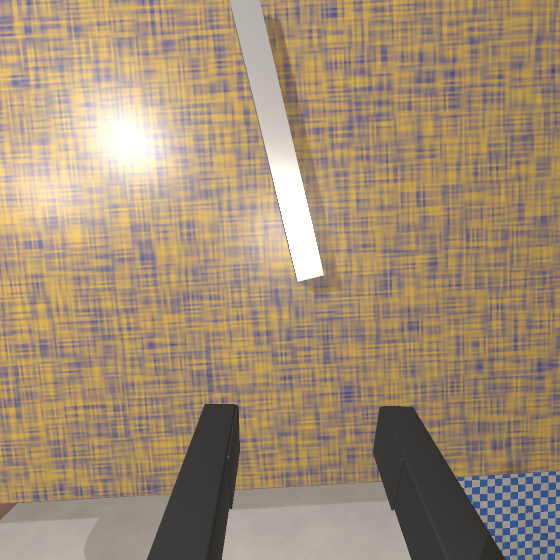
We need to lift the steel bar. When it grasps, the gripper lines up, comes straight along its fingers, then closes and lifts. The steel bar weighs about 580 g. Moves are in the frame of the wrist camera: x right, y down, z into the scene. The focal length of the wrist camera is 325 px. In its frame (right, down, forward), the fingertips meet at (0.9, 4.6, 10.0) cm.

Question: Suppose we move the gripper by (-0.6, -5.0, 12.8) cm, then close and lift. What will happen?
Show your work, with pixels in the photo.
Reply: Open fingertips: (253, 273) and (313, 274)
Their height above the table: 0.8 cm
Way in: a finger hits the steel bar at (315, 277).
Answer: A finger hits the steel bar on the way in.

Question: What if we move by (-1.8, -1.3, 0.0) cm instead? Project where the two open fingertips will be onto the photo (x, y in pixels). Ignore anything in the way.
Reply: (180, 387) and (317, 388)

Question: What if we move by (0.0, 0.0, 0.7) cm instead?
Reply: (242, 418) and (369, 420)
